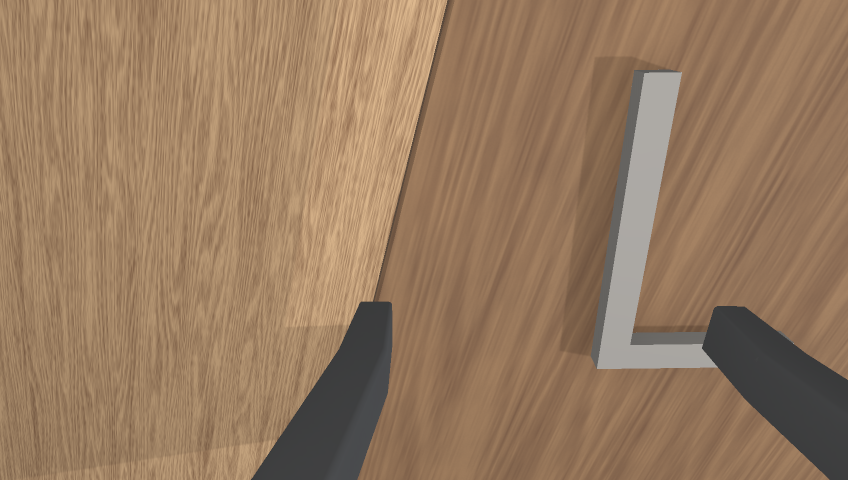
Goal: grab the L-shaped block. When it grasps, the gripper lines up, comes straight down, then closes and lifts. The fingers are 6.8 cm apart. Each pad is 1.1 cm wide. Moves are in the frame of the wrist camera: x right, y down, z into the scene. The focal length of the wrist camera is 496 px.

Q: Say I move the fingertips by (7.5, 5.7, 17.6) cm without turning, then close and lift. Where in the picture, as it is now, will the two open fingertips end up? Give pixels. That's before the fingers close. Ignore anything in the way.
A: (543, 371) and (662, 373)

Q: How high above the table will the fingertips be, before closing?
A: 0.9 cm

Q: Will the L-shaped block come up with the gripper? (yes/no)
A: no
